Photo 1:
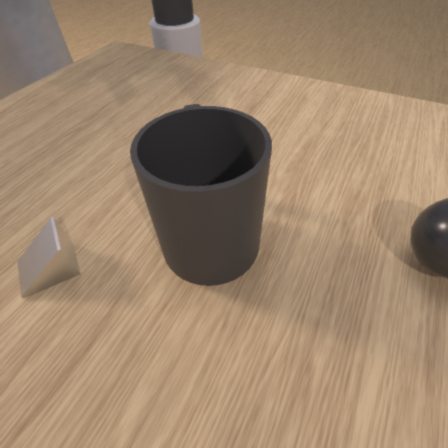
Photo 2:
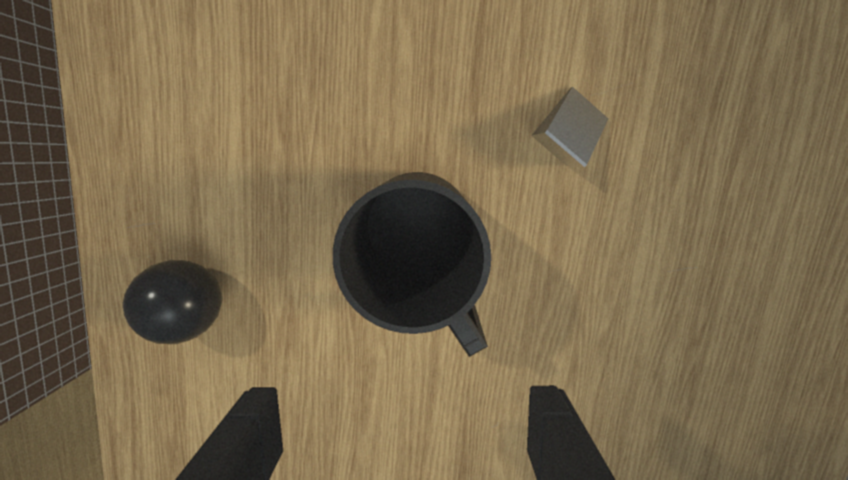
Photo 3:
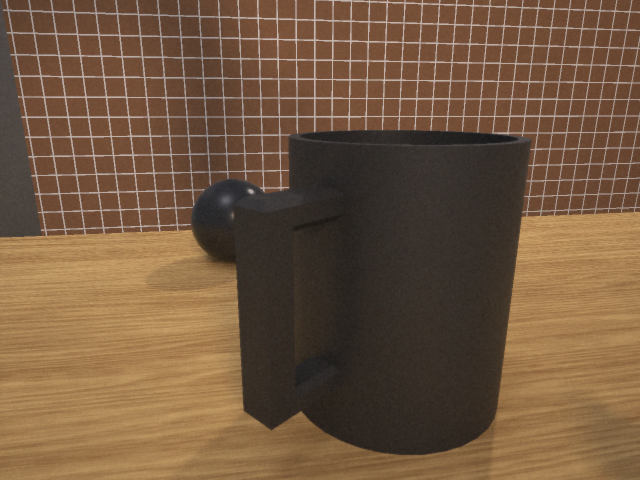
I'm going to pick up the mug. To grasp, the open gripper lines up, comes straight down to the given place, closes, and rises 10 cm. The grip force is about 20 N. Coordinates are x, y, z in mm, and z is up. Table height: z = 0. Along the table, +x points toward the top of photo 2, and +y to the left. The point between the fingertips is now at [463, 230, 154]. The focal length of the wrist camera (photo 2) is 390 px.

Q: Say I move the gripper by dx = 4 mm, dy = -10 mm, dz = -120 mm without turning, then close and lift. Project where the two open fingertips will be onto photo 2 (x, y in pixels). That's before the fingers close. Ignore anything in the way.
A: [363, 292] and [497, 291]

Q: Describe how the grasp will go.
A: It's held firmly, and lifts cleanly.

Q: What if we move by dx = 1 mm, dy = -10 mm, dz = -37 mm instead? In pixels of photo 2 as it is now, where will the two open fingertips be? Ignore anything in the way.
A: [334, 363] and [530, 362]

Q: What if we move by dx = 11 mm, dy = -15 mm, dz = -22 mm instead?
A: [336, 359] and [553, 357]

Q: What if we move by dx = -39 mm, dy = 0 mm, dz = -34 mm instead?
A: [314, 446] and [504, 446]

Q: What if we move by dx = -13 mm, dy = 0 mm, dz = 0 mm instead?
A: [283, 452] and [525, 451]

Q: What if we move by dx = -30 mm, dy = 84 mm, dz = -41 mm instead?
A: [143, 417] and [325, 416]

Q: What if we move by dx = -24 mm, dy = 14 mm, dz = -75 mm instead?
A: [308, 368] and [465, 367]

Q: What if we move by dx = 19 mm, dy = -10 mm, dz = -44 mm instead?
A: [335, 318] and [528, 317]
